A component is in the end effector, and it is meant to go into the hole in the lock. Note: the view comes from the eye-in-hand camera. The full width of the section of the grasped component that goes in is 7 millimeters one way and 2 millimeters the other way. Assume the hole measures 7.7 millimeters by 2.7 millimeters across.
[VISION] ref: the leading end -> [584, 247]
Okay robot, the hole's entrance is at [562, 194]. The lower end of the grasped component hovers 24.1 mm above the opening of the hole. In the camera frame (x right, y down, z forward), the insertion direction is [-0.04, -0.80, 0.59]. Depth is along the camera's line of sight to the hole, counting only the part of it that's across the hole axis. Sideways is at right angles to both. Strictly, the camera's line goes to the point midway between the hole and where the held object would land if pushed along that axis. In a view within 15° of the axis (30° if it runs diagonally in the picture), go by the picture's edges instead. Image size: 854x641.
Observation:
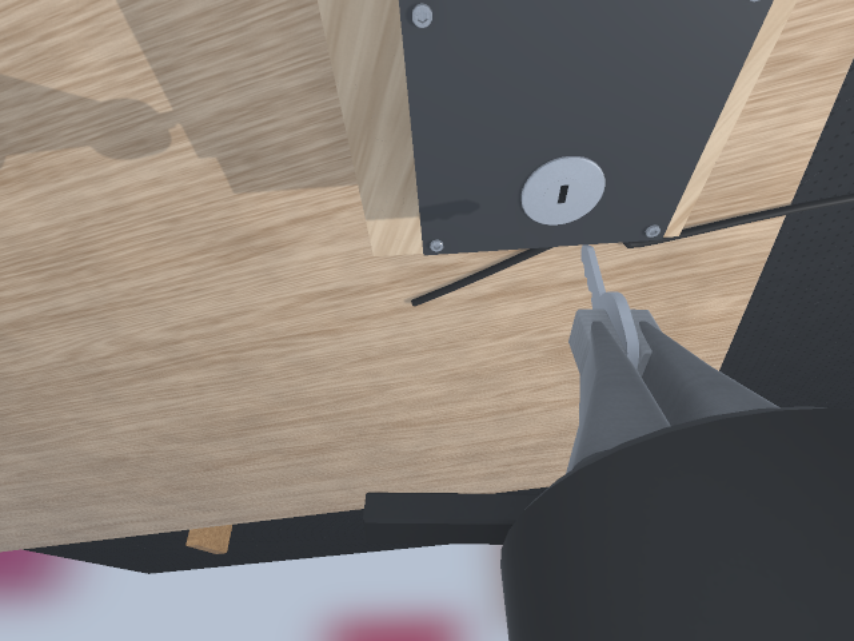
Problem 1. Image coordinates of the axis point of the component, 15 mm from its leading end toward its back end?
[595, 286]
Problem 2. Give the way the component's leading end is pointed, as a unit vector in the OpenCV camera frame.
[-0.04, -0.86, 0.50]
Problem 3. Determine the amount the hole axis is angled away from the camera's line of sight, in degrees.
41
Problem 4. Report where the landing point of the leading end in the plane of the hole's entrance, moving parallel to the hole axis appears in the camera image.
[568, 198]
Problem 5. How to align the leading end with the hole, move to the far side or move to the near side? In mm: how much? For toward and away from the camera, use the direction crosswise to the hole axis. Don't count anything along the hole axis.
2.6 mm to the near side
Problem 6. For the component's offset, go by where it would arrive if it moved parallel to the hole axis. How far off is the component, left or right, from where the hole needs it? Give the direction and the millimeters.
1.4 mm right
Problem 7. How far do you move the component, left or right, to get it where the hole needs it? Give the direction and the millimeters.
1.4 mm left
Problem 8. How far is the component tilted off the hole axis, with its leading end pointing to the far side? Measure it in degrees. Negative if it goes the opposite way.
-6
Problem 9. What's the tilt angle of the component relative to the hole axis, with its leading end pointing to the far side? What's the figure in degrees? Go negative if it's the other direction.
-6
